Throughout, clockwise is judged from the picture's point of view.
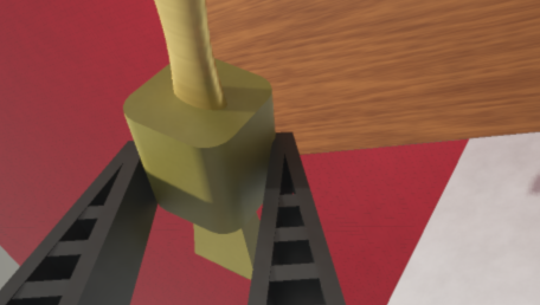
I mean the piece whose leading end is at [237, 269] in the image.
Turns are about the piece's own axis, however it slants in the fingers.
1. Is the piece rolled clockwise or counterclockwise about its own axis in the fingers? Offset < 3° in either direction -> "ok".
clockwise

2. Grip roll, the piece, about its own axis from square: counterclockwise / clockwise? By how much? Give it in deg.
27.9° clockwise
